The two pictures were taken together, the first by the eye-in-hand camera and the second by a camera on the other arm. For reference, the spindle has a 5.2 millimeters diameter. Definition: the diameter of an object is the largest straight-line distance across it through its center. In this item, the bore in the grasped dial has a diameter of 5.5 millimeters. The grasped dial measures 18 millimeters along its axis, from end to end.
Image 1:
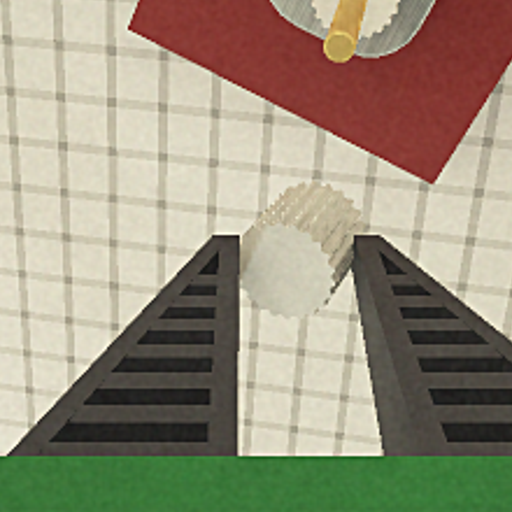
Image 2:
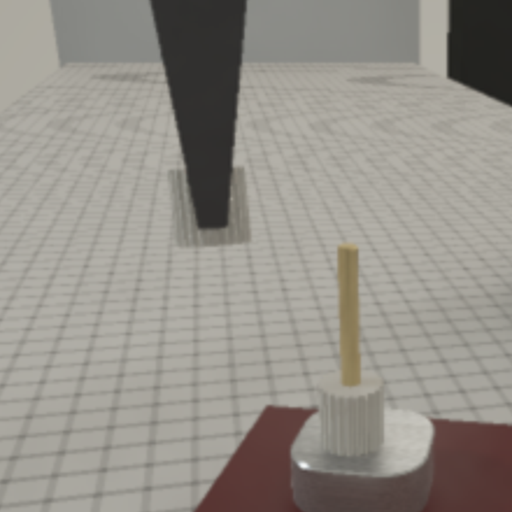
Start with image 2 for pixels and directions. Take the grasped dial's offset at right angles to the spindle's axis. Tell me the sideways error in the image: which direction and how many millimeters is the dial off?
Left, 31.8 mm
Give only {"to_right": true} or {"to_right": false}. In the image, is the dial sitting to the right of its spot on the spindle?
{"to_right": false}
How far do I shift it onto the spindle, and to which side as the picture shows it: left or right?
31.8 mm to the right
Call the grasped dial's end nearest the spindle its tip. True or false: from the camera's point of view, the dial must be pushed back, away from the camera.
True
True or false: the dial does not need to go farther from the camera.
False
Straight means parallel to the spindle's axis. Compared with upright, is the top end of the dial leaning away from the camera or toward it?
away
